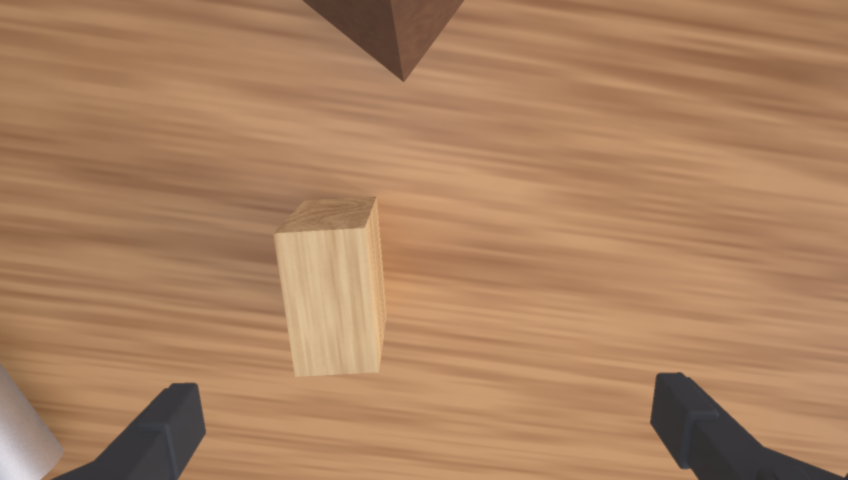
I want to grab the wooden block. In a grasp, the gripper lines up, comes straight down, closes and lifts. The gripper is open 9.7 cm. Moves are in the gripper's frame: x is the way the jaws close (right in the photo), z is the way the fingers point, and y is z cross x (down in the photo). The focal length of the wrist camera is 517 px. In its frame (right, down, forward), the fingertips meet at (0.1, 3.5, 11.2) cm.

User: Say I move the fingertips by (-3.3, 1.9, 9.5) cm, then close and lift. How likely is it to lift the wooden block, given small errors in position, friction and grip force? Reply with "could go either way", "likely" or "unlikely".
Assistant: likely

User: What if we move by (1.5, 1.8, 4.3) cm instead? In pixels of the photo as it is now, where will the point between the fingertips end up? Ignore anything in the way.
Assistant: (477, 367)
